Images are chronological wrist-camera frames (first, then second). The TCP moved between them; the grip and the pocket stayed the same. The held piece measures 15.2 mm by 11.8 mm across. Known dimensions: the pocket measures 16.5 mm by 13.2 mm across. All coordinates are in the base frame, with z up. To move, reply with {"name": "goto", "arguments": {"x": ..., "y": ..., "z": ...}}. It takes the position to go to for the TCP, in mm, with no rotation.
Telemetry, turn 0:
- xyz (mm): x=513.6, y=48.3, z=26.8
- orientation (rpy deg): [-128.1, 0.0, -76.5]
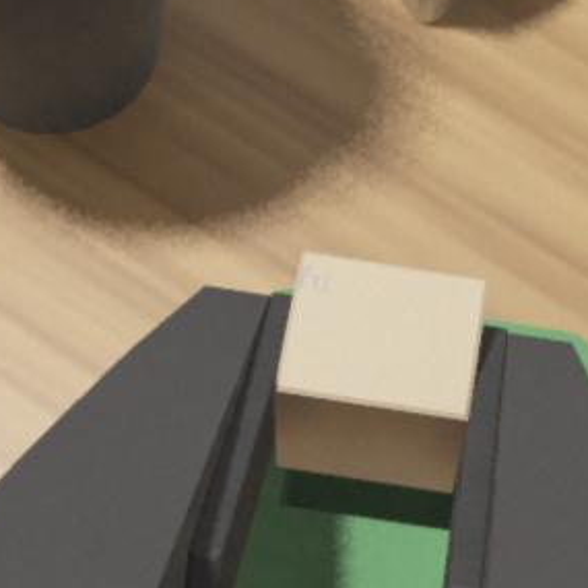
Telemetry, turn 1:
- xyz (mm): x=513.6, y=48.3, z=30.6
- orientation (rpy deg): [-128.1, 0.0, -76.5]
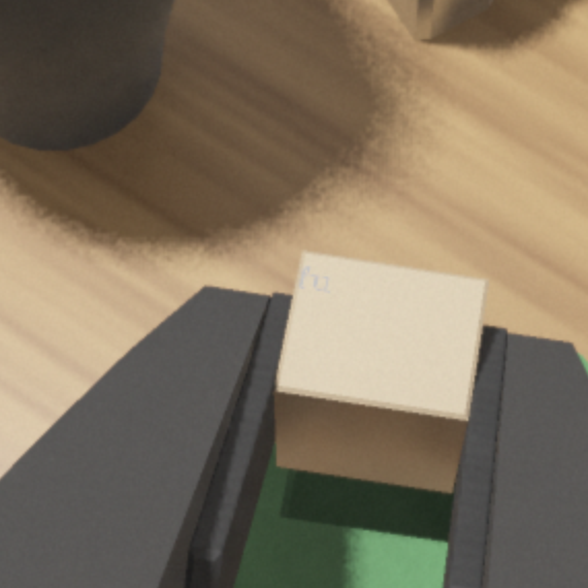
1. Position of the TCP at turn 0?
x=513.6, y=48.3, z=26.8
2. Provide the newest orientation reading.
[-128.1, 0.0, -76.5]
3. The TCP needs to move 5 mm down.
{"name": "goto", "arguments": {"x": 513.6, "y": 48.3, "z": 25.6}}
